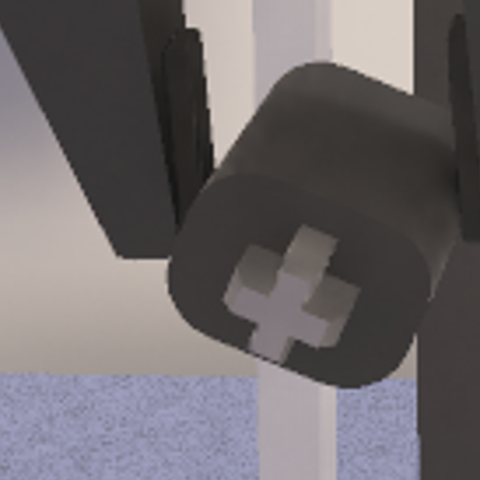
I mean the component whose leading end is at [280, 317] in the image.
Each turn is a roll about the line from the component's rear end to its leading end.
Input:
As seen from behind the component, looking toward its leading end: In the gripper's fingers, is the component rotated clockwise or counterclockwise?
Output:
Counterclockwise
